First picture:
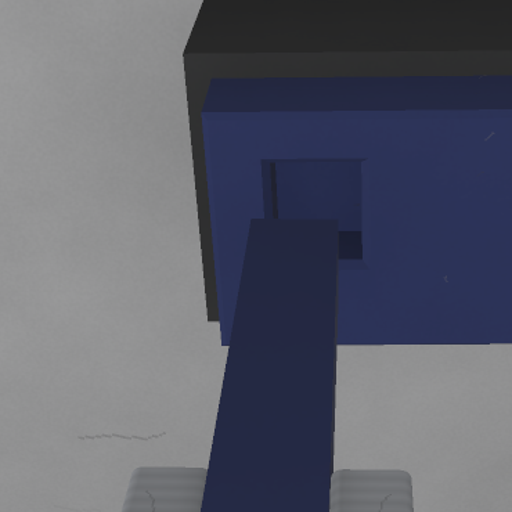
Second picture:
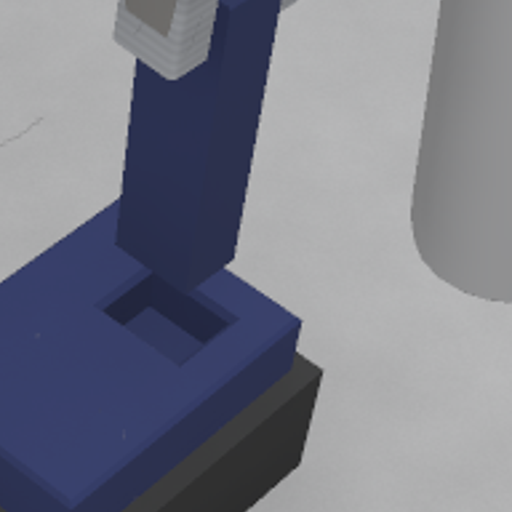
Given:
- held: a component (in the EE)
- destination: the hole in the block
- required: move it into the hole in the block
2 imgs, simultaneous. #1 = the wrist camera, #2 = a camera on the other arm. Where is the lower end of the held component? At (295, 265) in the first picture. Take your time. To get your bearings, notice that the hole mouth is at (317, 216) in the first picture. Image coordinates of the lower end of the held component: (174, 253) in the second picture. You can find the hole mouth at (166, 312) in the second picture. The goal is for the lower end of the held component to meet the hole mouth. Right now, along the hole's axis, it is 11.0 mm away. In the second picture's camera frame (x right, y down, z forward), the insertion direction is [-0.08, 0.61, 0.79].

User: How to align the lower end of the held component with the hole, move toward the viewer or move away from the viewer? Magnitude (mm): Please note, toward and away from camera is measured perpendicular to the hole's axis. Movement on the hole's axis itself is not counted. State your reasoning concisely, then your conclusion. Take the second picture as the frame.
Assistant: The second picture: tip at (174, 253), hole at (166, 312)
The first picture: tip at (295, 265), hole at (317, 216)
Let g be the gap along the axis, d the offset away from the second picture's camera, and s the offset to the right in the second picture
s ≈ -0.1 mm
In the second picture it looks 10.2 mm out along the axis: 0.7 g + 0.72 d = 10.2
In the first picture it looks -2.6 mm across the axis (right is positive): -0.77 d - 0.64 s = -2.6
Solving: g = 11.0 mm, d = 3.5 mm
So: toward, 3.5 mm
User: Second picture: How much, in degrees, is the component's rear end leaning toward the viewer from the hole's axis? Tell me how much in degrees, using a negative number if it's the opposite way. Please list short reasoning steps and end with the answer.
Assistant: Tip at (174, 253)
30 mm back along its center line: (194, 117)
If it were straight, that would be at (194, 117)
The difference has a component of 0.0 px away from the viewer
At about 4.15 px/mm, that's 0.0 / 4.15 = 0.0 mm
Its rear end leans asin(0.0 / 30) = 0° that way
So: 0
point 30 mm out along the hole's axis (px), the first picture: (309, 330)
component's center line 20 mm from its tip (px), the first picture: (287, 347)
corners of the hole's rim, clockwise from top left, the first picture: (269, 166), (361, 165), (362, 263), (274, 264)
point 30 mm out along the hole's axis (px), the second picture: (185, 184)
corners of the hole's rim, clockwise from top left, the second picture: (102, 305), (154, 266), (230, 318), (178, 360)
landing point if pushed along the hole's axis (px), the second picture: (167, 297)
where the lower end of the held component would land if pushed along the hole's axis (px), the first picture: (299, 227)
